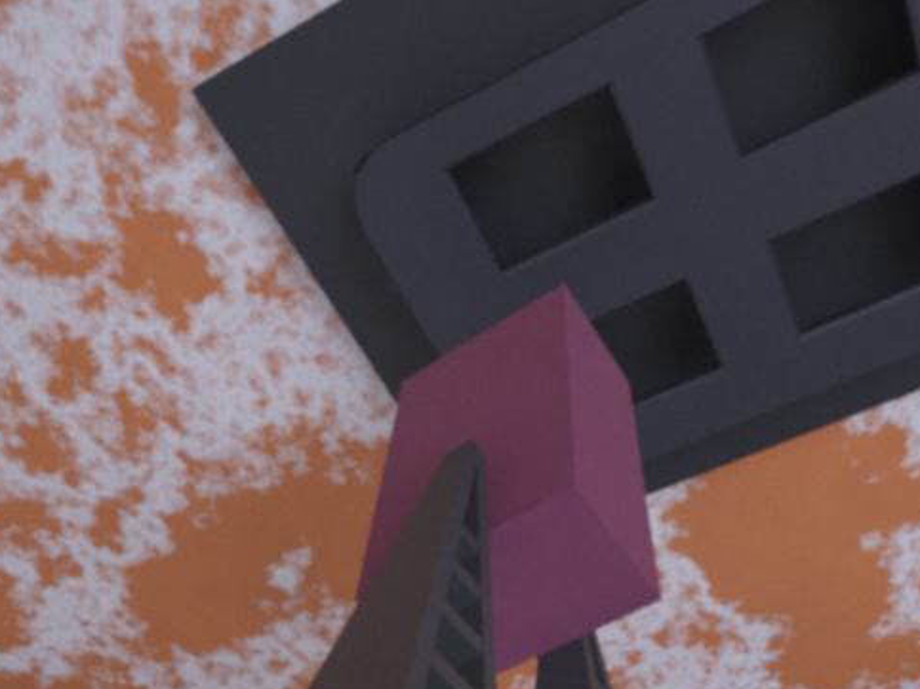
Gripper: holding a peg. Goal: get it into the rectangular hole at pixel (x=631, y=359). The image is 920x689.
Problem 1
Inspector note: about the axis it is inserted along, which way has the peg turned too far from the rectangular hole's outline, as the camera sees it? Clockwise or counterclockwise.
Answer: counterclockwise
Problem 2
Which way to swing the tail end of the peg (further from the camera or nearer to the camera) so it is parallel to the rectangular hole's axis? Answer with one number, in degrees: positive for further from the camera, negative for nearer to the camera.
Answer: -2
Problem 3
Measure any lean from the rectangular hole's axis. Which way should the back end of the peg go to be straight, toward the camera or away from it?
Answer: Toward the camera, by 2°.
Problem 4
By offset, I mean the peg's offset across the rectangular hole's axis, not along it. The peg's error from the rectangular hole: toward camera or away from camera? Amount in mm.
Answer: Toward camera, 18 mm.
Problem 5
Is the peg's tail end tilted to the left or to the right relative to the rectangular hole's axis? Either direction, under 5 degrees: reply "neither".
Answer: neither
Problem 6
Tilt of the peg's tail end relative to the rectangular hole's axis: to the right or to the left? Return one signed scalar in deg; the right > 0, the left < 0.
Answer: 0
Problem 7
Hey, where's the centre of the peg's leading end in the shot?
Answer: (515, 381)
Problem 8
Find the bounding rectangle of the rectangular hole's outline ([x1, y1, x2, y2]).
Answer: [539, 281, 722, 428]
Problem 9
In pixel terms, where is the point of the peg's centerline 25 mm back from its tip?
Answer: (513, 453)
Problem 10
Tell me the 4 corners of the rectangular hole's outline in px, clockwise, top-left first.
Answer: (539, 347), (687, 281), (722, 370), (581, 428)
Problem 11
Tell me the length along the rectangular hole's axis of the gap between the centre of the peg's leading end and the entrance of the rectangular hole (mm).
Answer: 42
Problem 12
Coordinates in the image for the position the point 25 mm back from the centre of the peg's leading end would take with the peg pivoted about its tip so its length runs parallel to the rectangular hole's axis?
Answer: (512, 449)
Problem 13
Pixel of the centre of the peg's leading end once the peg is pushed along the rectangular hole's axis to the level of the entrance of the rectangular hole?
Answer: (520, 295)
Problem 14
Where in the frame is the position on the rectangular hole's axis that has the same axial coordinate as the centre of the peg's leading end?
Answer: (646, 451)
